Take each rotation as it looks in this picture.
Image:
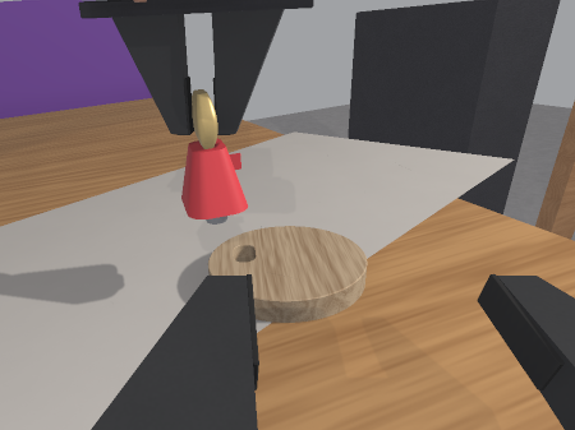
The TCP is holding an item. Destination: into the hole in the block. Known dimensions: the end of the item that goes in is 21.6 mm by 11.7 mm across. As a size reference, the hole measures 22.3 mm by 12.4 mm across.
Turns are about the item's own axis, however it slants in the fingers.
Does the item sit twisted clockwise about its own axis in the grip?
No
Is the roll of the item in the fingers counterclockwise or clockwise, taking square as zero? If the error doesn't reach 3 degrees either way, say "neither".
Counterclockwise
